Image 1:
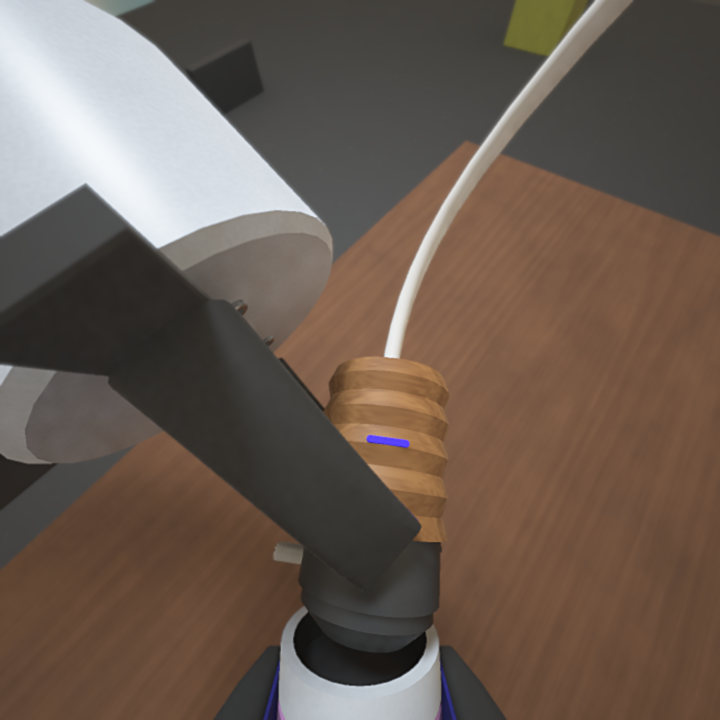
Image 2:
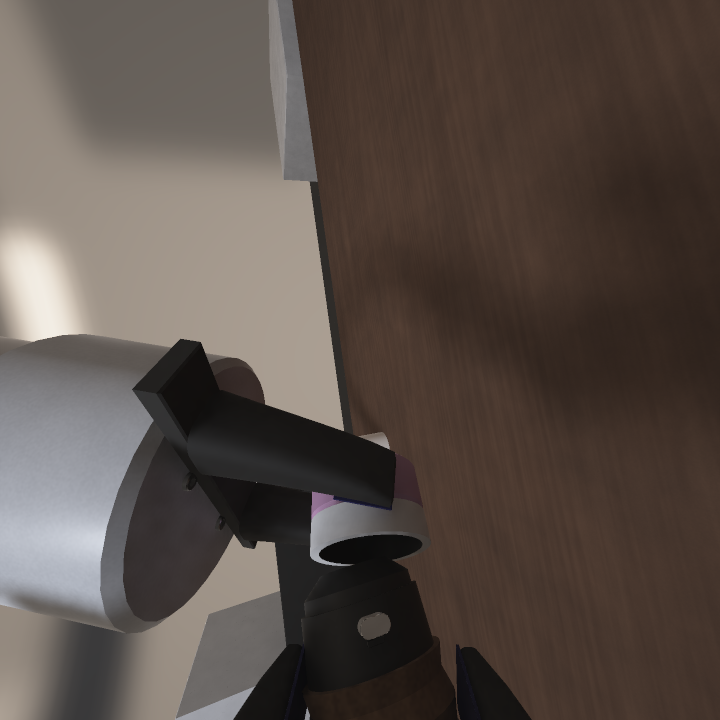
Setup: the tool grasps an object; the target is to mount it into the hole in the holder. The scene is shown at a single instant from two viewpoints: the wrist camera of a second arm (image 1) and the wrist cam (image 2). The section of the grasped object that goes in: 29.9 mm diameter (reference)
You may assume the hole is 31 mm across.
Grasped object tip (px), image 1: [363, 629]
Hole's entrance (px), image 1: [359, 630]
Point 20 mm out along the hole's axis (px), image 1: [359, 536]
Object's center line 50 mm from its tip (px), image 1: [385, 408]
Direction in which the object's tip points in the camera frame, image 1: [-0.14, 0.91, -0.40]
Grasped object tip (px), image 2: [353, 566]
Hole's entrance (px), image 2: [371, 551]
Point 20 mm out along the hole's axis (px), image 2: [379, 643]
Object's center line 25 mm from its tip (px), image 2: [378, 689]
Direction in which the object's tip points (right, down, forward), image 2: [-0.25, -0.77, 0.59]
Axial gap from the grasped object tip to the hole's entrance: 3.3 mm
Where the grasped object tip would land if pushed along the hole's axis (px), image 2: [352, 553]
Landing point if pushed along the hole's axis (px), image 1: [363, 647]

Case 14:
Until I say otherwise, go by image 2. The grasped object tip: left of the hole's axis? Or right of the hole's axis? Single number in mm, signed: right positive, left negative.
-5.5

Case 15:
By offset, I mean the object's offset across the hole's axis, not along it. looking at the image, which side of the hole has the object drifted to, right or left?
left

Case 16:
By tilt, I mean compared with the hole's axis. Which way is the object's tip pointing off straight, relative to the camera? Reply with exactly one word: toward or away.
toward

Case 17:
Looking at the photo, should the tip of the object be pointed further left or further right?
It should be pointed further right.

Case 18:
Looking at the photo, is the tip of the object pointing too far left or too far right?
It's pointing too far left.

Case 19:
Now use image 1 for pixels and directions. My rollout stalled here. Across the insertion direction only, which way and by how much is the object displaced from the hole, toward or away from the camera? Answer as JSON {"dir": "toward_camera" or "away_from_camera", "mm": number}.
{"dir": "toward_camera", "mm": 5.4}

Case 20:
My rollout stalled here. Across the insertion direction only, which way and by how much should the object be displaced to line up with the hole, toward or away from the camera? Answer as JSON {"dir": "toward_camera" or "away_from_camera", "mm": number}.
{"dir": "away_from_camera", "mm": 5.4}
